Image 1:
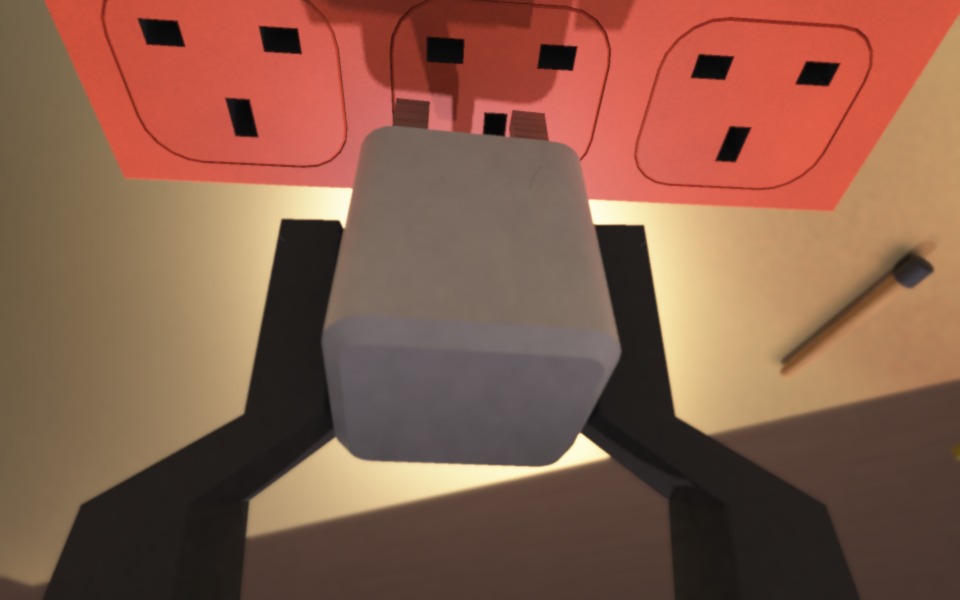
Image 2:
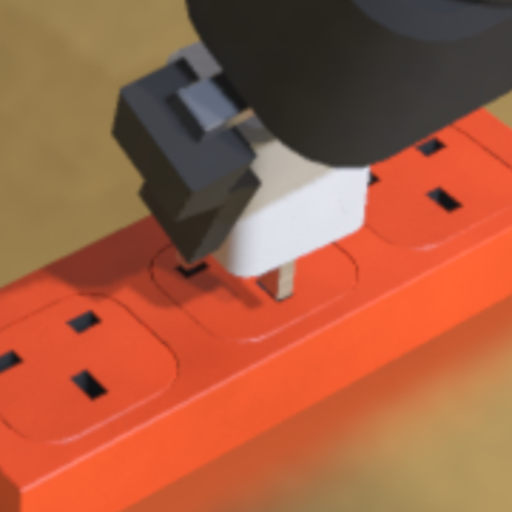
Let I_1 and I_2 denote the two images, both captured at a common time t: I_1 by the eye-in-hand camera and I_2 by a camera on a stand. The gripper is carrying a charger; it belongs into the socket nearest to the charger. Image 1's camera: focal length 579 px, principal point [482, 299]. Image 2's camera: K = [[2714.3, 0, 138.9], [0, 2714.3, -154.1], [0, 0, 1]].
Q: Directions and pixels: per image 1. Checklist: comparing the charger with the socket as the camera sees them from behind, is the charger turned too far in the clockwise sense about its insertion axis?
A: Yes
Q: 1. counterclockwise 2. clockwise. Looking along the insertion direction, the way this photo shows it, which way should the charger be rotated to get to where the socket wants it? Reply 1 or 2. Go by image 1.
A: 1
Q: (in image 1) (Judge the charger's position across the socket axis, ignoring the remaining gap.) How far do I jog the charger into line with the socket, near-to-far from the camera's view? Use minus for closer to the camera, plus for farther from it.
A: -7 mm
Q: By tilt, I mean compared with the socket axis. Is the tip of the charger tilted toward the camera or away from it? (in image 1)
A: toward
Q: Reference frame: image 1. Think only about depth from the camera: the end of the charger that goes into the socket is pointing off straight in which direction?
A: Toward the camera
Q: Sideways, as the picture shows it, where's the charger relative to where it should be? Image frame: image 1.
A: Too far left
